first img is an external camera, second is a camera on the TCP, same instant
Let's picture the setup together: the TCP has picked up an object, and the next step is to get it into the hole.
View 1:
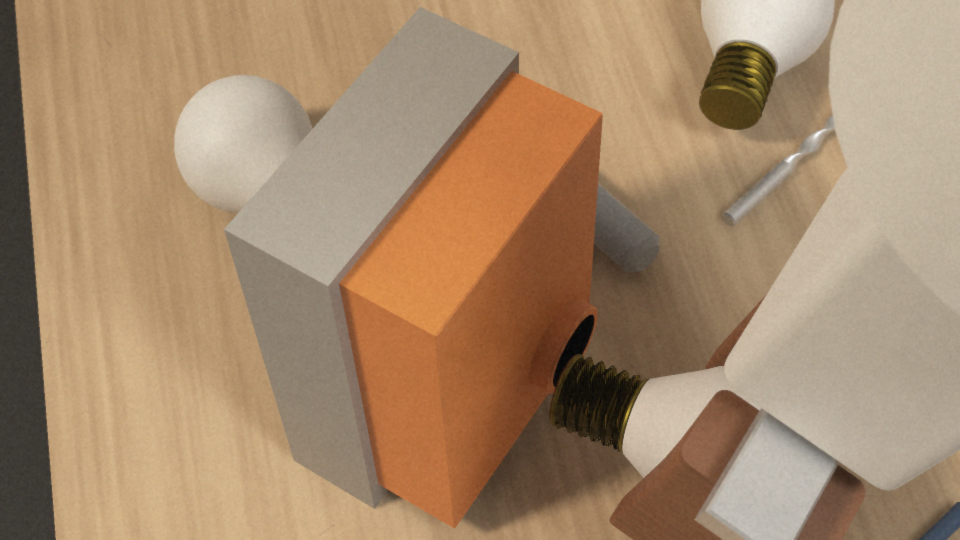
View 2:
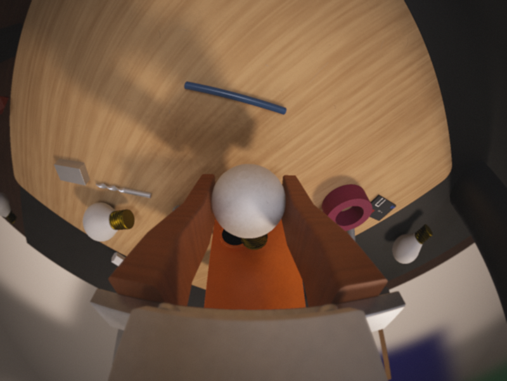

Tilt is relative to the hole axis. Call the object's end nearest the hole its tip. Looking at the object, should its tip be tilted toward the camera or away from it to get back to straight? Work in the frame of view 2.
toward

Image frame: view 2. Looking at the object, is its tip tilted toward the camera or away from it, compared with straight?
away
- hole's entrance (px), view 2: (235,233)
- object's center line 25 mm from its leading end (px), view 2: (251,216)
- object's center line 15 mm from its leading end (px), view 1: (629,413)
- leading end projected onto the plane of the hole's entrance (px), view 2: (254,242)
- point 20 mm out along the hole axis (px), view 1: (653,392)
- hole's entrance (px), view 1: (573,350)
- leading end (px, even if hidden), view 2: (254,238)
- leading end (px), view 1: (564,389)
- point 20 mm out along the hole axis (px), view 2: (233,214)

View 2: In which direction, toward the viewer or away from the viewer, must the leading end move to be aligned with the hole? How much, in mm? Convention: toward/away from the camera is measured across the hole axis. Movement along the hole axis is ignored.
7 mm away

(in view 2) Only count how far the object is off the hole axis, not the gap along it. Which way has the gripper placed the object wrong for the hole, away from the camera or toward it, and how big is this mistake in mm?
Toward the camera, 7 mm.
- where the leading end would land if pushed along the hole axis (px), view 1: (544,378)

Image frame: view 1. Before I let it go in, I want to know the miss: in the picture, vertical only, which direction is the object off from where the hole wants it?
Down
